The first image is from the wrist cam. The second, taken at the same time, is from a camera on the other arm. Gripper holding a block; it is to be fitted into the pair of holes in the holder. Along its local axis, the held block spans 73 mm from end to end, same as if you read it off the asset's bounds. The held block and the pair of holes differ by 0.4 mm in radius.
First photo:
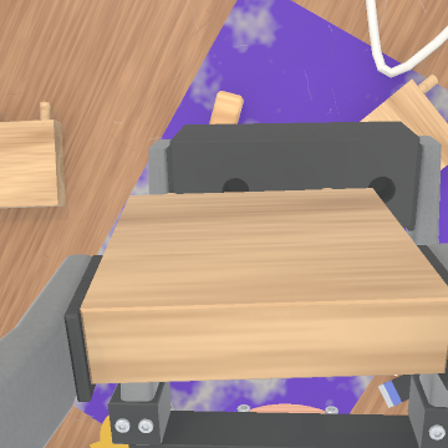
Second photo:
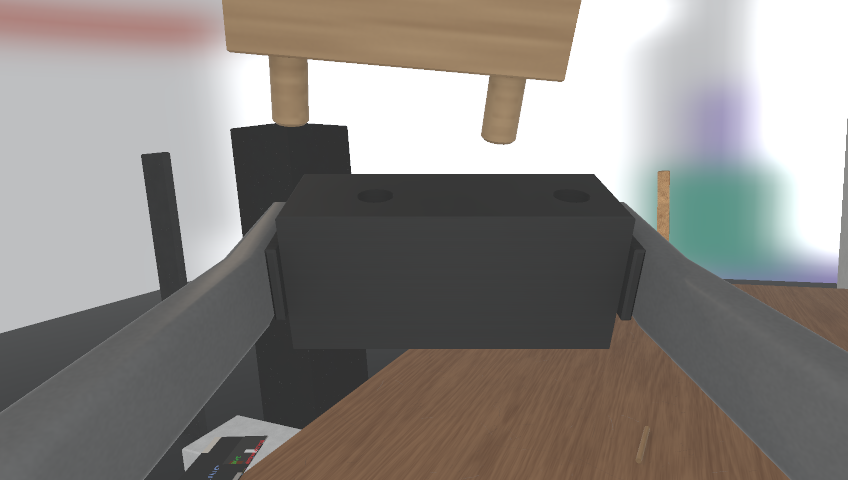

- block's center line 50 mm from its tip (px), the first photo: [259, 282]
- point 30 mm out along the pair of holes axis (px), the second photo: [480, 39]

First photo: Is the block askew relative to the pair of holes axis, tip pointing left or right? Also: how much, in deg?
left, 5.0°

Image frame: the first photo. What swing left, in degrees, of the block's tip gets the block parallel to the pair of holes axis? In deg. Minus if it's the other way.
-5.0
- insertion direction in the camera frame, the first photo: [0.07, -0.40, 0.91]
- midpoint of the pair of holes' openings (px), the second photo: [473, 195]
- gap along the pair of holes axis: 13 mm
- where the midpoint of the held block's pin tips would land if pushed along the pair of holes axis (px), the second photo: [396, 195]
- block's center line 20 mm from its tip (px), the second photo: [401, 20]
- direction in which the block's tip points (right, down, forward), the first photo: [-0.01, -0.44, 0.90]
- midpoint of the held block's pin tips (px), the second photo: [395, 131]
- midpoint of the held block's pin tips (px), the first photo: [249, 202]

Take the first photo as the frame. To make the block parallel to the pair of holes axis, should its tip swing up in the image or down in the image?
down

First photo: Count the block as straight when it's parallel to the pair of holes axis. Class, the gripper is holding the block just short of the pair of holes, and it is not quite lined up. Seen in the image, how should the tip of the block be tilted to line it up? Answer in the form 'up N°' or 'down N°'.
down 2.3°

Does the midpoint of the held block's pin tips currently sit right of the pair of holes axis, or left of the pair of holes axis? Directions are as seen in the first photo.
left
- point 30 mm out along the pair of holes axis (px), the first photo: [312, 222]
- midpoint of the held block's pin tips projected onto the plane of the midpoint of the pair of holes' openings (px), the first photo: [251, 189]
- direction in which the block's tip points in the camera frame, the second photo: [-0.09, 0.87, 0.48]

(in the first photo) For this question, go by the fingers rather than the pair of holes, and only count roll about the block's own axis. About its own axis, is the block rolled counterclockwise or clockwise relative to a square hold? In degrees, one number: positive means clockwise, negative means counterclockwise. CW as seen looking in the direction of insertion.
0.0
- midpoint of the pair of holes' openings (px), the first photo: [307, 190]
